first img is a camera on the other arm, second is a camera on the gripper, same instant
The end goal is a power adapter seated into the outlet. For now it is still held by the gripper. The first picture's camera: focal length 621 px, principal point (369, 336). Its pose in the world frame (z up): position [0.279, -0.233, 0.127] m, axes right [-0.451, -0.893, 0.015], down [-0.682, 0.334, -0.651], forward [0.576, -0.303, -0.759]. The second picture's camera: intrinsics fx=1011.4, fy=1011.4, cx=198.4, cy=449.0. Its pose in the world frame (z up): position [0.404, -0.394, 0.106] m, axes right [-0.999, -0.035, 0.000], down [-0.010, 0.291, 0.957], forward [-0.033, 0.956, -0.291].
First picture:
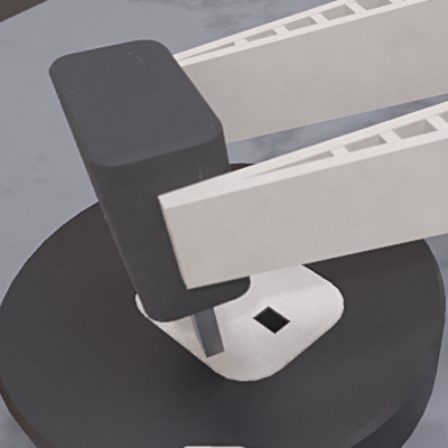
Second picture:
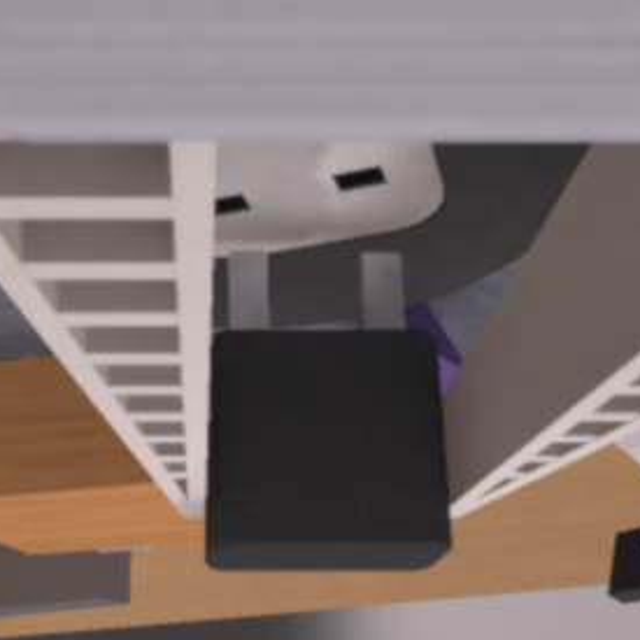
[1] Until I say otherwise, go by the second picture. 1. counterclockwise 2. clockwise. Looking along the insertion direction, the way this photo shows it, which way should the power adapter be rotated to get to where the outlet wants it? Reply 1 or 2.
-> 1
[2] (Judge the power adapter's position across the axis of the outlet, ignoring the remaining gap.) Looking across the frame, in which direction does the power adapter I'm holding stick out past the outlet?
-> To the right.
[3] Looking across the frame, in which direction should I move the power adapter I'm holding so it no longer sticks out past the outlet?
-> To the left.
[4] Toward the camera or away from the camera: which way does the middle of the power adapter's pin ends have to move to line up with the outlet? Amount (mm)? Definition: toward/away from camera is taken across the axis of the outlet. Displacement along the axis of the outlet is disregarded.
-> toward, 12.0 mm
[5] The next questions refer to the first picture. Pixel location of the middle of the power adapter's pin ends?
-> (194, 312)
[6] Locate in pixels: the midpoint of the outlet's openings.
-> (239, 297)
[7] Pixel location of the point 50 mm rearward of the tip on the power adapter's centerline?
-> (132, 100)
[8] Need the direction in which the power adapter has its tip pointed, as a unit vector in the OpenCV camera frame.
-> [-0.01, 0.65, 0.76]
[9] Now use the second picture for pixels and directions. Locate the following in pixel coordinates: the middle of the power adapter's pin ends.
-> (313, 256)
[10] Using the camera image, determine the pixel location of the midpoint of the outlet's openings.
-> (290, 192)
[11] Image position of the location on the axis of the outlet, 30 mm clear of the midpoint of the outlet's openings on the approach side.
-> (296, 370)
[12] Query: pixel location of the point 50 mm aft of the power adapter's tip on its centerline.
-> (324, 550)
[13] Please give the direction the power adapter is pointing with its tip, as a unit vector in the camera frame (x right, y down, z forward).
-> [0.00, -0.96, 0.29]
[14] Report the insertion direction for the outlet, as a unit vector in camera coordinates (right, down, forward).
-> [0.00, -0.96, 0.29]
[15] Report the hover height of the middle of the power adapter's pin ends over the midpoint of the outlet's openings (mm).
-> 5.0 mm
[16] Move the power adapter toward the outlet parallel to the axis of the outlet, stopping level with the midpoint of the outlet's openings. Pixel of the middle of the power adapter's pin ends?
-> (312, 229)
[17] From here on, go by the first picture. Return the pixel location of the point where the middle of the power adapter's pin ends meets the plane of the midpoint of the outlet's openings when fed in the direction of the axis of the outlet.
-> (198, 327)
